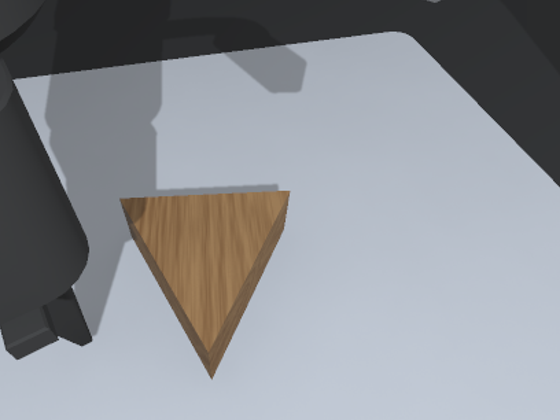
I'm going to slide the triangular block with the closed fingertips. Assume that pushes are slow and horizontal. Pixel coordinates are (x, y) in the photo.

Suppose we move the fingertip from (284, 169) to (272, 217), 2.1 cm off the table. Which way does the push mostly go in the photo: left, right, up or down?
down

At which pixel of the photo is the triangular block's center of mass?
(207, 257)

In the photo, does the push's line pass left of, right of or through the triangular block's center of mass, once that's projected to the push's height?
Right of it

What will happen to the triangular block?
It slides, and turns clockwise by about 20° (seen from above).
